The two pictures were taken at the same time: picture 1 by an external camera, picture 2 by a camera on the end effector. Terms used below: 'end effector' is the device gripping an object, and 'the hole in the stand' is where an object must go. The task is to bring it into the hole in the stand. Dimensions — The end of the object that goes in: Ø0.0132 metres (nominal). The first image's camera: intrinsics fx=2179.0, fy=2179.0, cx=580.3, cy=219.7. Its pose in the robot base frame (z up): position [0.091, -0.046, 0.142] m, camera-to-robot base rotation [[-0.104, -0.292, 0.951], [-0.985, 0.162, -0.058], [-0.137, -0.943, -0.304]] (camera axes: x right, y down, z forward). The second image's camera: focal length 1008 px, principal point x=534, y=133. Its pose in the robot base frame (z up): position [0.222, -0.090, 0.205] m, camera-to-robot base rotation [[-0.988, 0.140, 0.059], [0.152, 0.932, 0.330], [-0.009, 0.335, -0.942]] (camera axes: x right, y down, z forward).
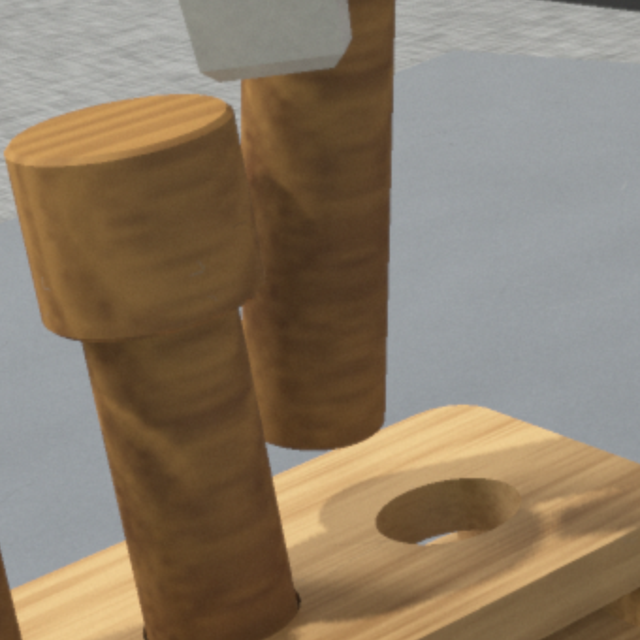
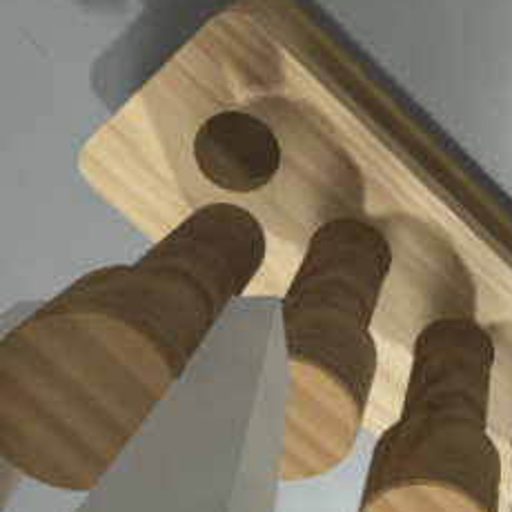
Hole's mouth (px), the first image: x=448, y=510
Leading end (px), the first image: x=314, y=415
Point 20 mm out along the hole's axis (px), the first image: x=414, y=311
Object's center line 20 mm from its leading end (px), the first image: x=316, y=217
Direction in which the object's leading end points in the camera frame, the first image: [-0.06, 0.92, 0.40]
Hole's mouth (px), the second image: x=237, y=152
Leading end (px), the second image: x=222, y=245
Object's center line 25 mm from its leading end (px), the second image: x=178, y=294
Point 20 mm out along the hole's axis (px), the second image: x=196, y=202
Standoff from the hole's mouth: 10.9 mm
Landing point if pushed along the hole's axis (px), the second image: x=242, y=215
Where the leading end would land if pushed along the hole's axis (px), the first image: x=334, y=521
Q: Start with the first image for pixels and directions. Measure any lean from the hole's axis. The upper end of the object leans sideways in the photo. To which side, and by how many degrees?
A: Right, 10°
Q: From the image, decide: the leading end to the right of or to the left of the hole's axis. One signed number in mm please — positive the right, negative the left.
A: -10.7
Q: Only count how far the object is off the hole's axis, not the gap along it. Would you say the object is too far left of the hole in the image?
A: Yes
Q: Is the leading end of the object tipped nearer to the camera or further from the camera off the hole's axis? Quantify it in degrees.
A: 7° further
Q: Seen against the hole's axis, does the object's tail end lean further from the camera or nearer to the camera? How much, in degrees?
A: 7° nearer
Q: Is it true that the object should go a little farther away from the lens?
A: No
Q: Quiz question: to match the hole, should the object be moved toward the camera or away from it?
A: Toward it
